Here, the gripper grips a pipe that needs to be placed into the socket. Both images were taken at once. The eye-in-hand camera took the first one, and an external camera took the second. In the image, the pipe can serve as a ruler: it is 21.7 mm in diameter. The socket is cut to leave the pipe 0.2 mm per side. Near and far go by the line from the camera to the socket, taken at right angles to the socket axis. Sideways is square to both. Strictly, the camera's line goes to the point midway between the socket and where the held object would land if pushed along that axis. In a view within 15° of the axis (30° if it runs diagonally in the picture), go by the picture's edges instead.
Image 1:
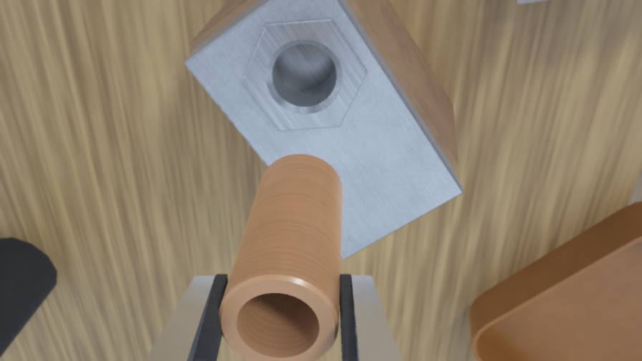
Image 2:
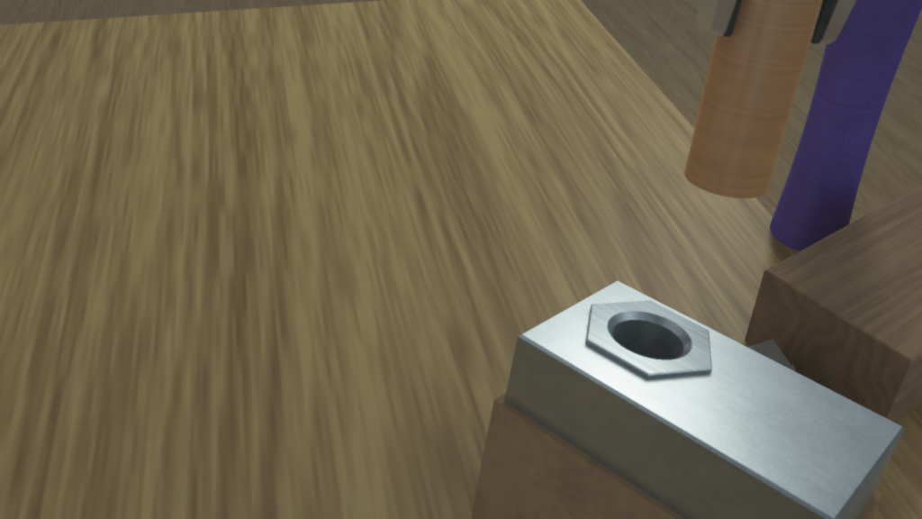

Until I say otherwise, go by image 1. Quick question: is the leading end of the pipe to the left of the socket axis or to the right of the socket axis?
Right
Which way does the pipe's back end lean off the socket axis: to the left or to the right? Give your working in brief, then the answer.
Tip at (301, 192)
50 mm back along its center line: (278, 322)
If it were straight, that would be at (292, 323)
The difference has a component of 14.3 px to the left
At about 5.58 px/mm, that's 14.3 / 5.58 = 2.6 mm
Its back end leans asin(2.6 / 50) = 3° that way, so its tip points to the right
=> Left
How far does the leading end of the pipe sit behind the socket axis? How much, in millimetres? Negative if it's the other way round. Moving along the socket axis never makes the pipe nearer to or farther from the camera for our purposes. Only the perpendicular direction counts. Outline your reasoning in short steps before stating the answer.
Image 1: tip at (301, 192), socket at (304, 77)
Image 2: tip at (725, 180), socket at (649, 334)
Let g be the gap along the axis, d the offset away from image 1's camera, and s the offset to the right in image 1
s ≈ 1.7 mm
In image 1 it looks 29.0 mm out along the axis: 0.29 g + 0.96 d - 0.01 s = 29.0
In image 2 it looks 44.4 mm out along the axis: 0.86 g - 0.45 d + 0.24 s = 44.4
Solving: g = 57.8 mm, d = 12.8 mm
=> 12.8
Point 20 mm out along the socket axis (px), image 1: (302, 96)
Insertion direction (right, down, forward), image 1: [0.00, -0.45, 0.89]
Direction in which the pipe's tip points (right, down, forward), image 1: [0.05, -0.45, 0.89]
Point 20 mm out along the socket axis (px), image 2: (666, 278)
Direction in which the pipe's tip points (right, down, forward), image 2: [-0.09, 0.87, 0.49]
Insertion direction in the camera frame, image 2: [-0.14, 0.87, 0.48]
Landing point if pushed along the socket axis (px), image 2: (669, 359)
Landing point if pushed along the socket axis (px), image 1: (306, 113)
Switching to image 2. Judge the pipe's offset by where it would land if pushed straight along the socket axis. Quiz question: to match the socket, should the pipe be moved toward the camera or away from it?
Away from it
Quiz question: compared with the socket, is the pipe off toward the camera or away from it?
Toward it
